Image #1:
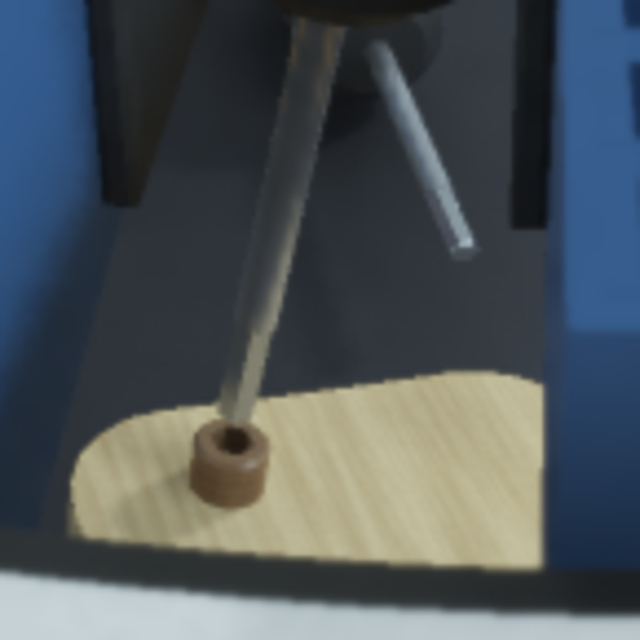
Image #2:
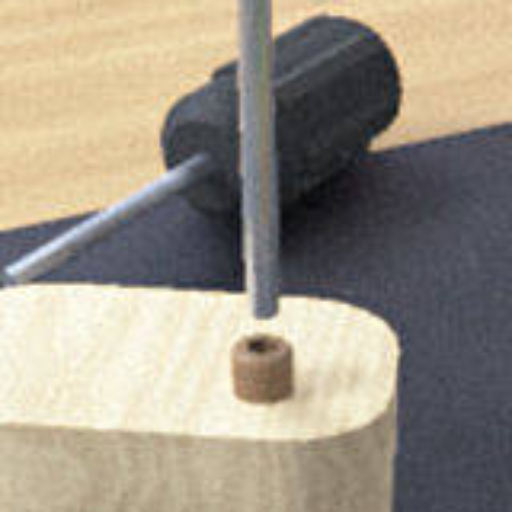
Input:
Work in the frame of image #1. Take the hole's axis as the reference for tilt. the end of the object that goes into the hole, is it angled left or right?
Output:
left
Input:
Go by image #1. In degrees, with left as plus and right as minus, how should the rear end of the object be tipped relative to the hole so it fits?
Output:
+4°
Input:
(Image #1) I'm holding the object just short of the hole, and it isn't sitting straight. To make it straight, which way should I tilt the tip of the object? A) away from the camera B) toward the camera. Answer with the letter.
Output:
B
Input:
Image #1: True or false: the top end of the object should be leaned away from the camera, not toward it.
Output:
True
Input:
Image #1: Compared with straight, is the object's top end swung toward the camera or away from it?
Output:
The top end is swung toward the camera.
